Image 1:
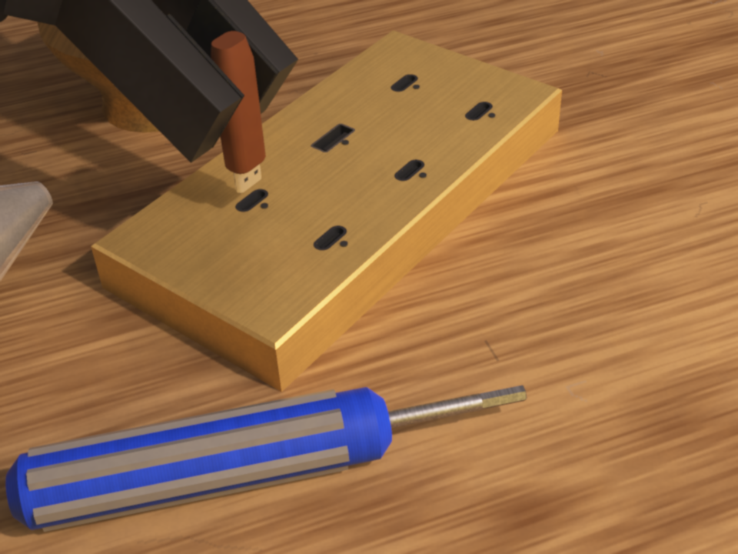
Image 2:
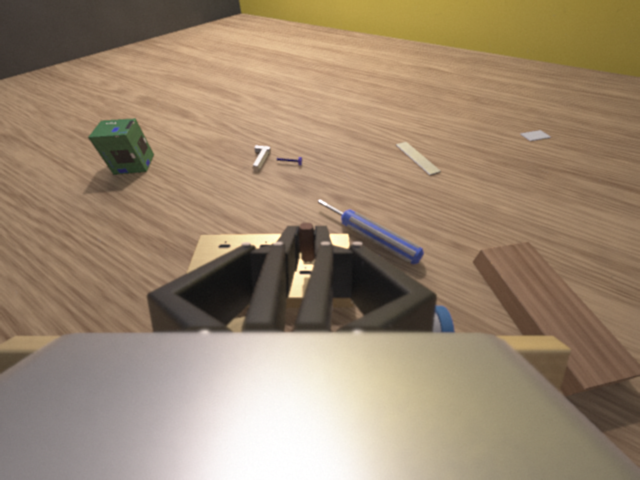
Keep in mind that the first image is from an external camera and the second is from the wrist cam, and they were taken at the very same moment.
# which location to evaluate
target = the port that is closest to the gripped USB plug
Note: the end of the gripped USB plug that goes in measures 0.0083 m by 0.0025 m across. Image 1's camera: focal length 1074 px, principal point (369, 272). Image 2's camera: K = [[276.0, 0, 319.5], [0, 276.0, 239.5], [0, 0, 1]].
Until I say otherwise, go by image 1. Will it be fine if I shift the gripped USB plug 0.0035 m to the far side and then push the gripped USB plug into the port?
Yes. It's already straight, so go ahead.
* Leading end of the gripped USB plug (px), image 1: (248, 184)
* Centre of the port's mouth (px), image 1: (251, 200)
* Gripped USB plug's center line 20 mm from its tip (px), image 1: (239, 117)
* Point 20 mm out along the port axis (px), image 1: (242, 136)
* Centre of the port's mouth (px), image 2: (305, 272)
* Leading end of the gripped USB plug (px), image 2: (308, 263)
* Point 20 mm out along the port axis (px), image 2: (304, 256)
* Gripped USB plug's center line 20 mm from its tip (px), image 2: (307, 246)
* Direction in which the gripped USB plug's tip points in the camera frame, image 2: [0.00, 0.65, 0.76]
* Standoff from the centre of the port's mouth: 0.0078 m
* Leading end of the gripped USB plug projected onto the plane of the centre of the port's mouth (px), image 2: (308, 269)
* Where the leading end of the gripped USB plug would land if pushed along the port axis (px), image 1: (252, 208)
